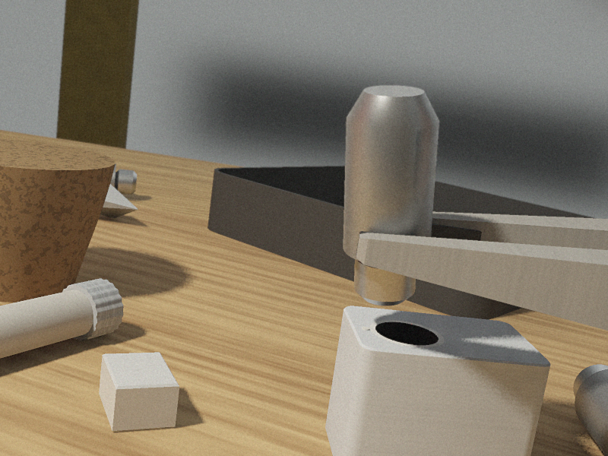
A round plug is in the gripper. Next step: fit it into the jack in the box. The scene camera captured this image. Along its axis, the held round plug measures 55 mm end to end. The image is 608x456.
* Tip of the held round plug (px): (384,296)
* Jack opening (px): (406,333)
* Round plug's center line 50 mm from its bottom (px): (392,112)
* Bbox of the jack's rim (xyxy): [375, 322, 438, 345]
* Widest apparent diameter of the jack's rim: 64 px
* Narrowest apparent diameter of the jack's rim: 20 px
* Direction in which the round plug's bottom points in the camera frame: [-0.01, 0.93, 0.36]
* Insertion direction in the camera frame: [-0.14, 0.97, 0.21]
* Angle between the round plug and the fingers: 97°
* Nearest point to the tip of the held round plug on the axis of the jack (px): (412,302)

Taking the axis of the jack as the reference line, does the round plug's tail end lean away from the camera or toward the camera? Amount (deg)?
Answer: Toward, 10°

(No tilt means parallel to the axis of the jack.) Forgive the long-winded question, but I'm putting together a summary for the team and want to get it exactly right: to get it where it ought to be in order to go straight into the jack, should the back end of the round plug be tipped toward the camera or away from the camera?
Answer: Away

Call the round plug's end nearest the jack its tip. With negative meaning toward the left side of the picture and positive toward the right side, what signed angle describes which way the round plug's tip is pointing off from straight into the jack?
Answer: +6°

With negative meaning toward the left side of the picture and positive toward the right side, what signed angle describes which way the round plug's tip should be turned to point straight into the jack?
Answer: -6°

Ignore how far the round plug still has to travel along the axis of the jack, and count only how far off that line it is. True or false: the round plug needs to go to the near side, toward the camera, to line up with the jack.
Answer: True

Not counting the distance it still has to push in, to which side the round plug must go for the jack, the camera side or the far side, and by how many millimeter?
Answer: To the camera side, 1.3 mm.
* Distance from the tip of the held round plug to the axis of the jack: 7.7 mm
